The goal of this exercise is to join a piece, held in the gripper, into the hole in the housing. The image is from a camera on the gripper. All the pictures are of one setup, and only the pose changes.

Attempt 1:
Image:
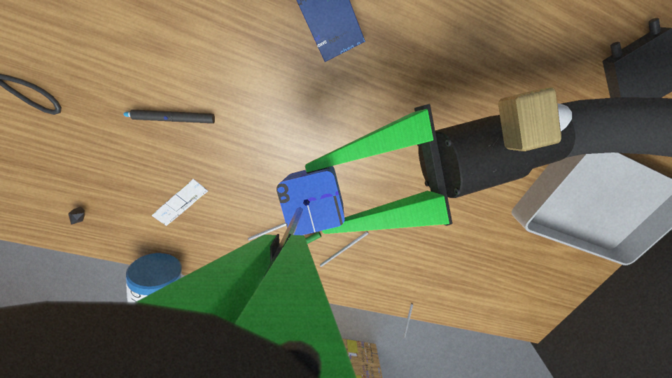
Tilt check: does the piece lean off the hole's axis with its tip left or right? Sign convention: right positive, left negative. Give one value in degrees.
0
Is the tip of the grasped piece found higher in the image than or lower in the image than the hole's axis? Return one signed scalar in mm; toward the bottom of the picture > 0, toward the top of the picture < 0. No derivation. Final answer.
-2
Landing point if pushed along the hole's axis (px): (304, 199)

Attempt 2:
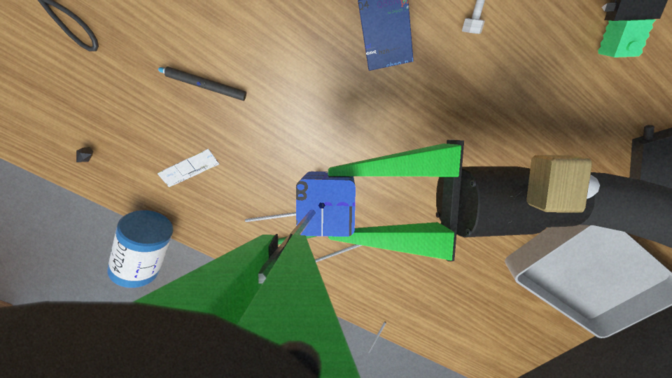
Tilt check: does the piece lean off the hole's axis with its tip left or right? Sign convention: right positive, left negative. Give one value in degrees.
5
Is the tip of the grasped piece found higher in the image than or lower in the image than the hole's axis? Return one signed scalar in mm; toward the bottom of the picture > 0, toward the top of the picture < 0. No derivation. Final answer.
-3
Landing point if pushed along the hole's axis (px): (317, 201)
